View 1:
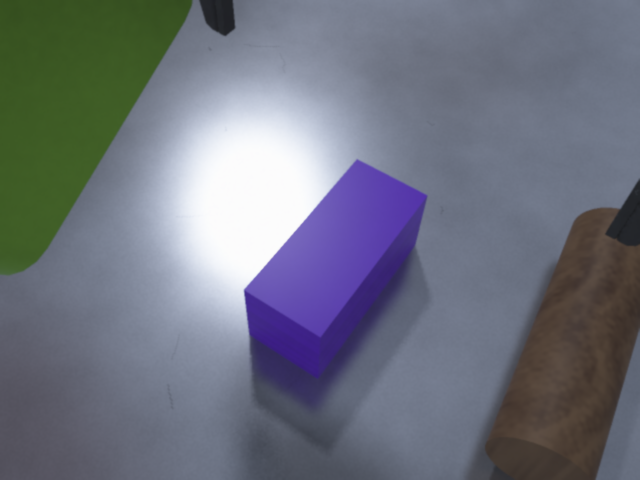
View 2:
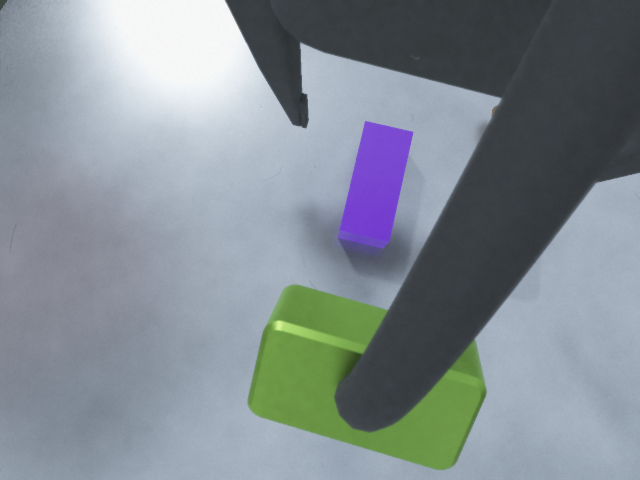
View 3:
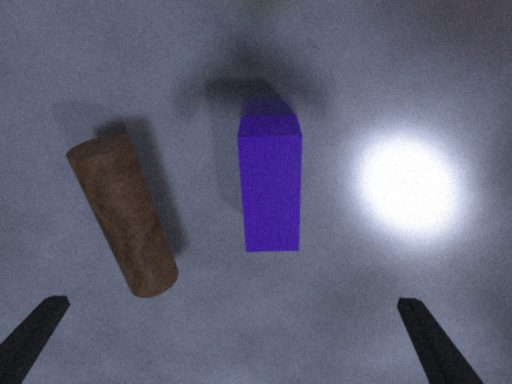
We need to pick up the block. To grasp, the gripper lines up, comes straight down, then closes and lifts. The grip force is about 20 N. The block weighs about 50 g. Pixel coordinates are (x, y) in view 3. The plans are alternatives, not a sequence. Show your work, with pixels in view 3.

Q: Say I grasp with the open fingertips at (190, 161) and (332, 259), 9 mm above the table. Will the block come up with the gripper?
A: Way in: clear.
The fingers overlap it by 21 mm from their tips.
They meet a corner or a slope.
That's too steep for friction to hold.
Answer: No.

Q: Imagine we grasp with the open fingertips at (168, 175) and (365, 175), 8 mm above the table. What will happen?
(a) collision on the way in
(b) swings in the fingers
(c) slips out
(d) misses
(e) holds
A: Way in: clear.
The fingers overlap it by 22 mm from their tips.
Width at the pads: 28 mm
Once gripped, the pads press on it head-on.
Weight: about 50 g
Center of mass: (270, 184), 2 mm horizontally from the middle of where it's gripped
The pads can hold that.
Answer: e

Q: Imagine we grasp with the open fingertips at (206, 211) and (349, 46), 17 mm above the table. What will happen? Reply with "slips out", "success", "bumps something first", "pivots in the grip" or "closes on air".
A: Way in: clear.
The fingers overlap it by 13 mm from their tips.
They meet a corner or a slope.
That's too steep for friction to hold.
Answer: slips out

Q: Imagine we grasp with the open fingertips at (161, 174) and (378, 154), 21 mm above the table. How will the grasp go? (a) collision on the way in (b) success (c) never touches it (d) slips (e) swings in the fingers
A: Way in: clear.
The fingers overlap it by 9 mm from their tips.
Width at the pads: 28 mm
Once gripped, the pads press on it head-on.
Weight: about 50 g
Center of mass: (270, 184), 15 mm horizontally from the middle of where it's gripped
The pads can hold that.
Answer: b

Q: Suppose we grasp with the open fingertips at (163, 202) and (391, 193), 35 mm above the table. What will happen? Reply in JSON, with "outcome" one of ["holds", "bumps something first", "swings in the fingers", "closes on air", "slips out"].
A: Way in: clear.
Between the pads: nothing. They close 5 mm short of it.
Answer: {"outcome": "closes on air"}

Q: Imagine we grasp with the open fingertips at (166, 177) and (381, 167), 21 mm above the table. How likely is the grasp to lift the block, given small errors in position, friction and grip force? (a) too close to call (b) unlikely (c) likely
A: Way in: clear.
The fingers overlap it by 9 mm from their tips.
Width at the pads: 27 mm
Once gripped, the pads press on it head-on.
Weight: about 50 g
Center of mass: (270, 184), 10 mm horizontally from the middle of where it's gripped
The pads can hold that.
Answer: c
